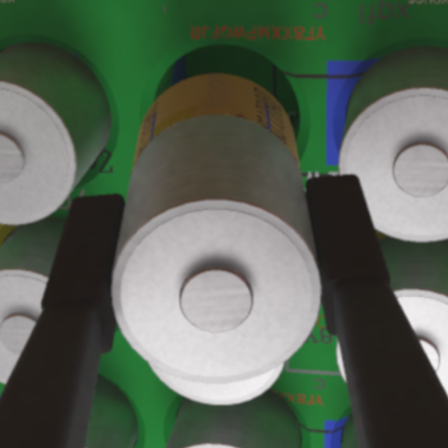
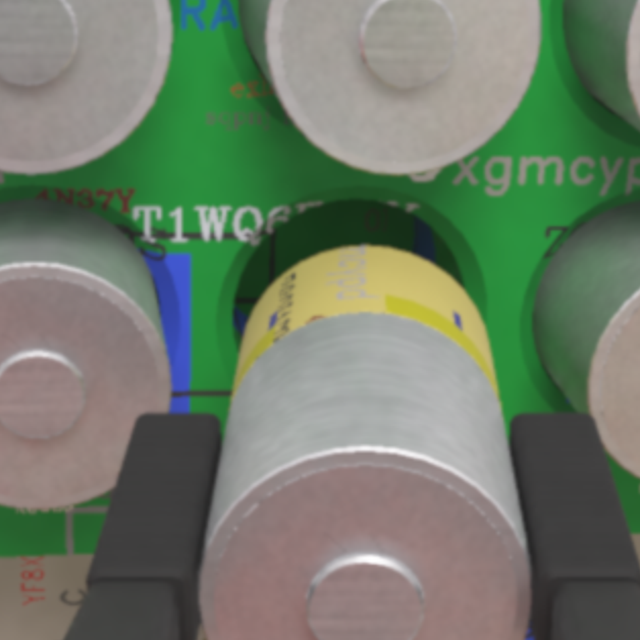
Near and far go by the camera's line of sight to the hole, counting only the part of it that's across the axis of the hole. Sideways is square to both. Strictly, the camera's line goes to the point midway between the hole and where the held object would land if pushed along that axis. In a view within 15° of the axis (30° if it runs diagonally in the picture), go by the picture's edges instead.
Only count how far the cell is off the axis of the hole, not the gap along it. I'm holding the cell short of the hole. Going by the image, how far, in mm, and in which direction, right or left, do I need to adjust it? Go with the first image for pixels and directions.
1.0 mm, left
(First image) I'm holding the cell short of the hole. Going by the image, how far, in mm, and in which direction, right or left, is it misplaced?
1.0 mm, right
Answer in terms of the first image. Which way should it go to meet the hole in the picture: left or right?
Left
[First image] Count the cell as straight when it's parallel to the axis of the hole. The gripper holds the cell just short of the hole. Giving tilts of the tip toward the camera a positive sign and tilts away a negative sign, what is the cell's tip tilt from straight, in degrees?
-5°
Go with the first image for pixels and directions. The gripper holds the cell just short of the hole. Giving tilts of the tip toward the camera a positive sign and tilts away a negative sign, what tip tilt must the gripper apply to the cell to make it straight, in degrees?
+5°
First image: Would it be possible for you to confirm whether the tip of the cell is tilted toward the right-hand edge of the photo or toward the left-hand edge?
It is tilted toward the left-hand edge.
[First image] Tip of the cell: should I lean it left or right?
Right.
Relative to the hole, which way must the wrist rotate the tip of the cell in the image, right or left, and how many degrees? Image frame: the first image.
Right, 9 degrees
